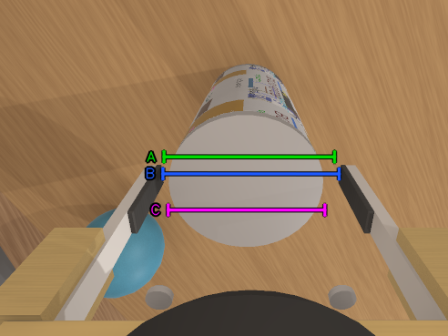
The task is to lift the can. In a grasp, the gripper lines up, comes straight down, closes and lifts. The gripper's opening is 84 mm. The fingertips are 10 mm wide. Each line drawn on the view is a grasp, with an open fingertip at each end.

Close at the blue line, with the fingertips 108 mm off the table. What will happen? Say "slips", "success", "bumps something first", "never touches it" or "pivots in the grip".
success
